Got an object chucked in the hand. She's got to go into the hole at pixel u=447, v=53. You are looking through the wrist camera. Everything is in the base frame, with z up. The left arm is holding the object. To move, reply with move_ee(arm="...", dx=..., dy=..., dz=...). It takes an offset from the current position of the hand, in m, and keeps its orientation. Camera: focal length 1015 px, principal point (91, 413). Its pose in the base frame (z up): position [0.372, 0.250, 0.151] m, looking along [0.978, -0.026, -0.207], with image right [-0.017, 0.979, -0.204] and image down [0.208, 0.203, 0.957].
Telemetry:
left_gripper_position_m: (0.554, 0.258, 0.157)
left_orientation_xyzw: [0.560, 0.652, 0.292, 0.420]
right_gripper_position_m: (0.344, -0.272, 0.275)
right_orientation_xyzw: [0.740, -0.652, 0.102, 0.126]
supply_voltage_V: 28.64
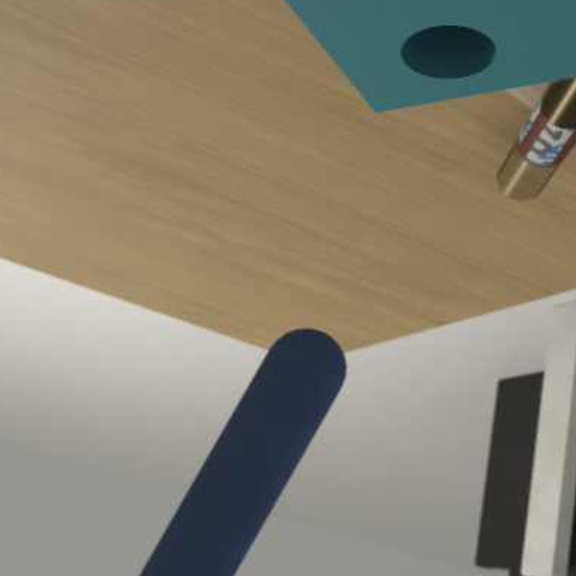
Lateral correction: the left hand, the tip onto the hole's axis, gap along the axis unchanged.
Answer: move_ee(arm="left", dx=-0.020, dy=0.008, dz=0.000)
